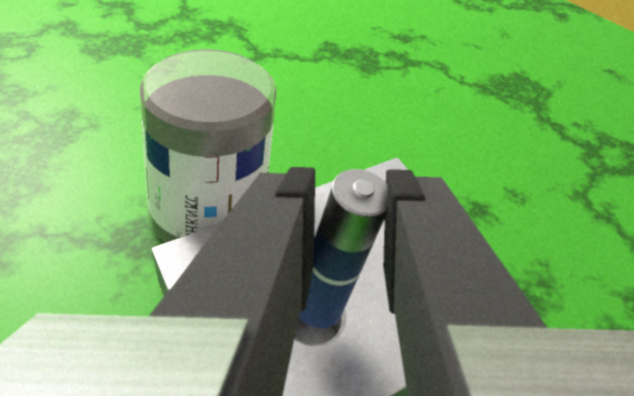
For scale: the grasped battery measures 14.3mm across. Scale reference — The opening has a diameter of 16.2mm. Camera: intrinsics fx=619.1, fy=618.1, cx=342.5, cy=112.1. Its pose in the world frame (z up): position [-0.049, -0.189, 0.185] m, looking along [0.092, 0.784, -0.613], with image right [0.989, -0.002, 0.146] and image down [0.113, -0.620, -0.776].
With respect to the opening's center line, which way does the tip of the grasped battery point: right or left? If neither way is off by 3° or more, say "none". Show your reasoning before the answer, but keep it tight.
Tip at (318, 305)
50 mm back along its center line: (362, 191)
If it were straight, that would be at (327, 185)
The difference has a component of 36.1 px right
At about 4.36 px/mm, that's 36.1 / 4.36 = 8.3 mm
Its rear end leans asin(8.3 / 50) = 10° that way, so its tip points left
So: left
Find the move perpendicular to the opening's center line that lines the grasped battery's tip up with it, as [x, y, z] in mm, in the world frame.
[-0.6, 3.4, 0.1]
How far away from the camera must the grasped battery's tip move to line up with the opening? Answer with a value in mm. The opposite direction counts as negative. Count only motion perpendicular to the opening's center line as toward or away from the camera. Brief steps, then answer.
Tip at (318, 305), opening at (315, 316)
Gap along the axis ≈ 11.7 mm
Pushed straight in, it lands at (316, 327)
Its miss has a component of 10.4 px closer to the camera
Scale that way ≈ 3.07 px/mm
Offset = 10.4 / 3.07 = 3.4 mm
So: +3.4
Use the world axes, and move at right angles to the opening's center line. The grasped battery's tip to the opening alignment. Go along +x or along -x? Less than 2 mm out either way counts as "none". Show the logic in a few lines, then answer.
Move right ≈ -0.7 mm, along [1.00, -0.03, 0.08]
Move farther from the camera ≈ 3.4 mm, along [0.03, 1.00, 0.05]
x: -0.7 × 1.0 + 3.4 × 0.03 = -0.6 mm
So: none
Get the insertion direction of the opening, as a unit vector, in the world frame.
[0.08, 0.04, -1.00]
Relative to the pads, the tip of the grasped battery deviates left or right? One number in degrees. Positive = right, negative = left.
-13
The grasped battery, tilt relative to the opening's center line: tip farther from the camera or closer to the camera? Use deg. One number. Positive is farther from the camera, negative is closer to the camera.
0
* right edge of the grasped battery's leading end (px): (342, 309)
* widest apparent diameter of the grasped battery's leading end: 51 px
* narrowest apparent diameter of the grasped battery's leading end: 44 px
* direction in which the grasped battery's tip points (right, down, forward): [-0.23, 0.73, 0.65]
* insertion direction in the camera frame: [-0.07, 0.75, 0.65]
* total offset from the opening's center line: 3.5 mm
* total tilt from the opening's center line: 10°
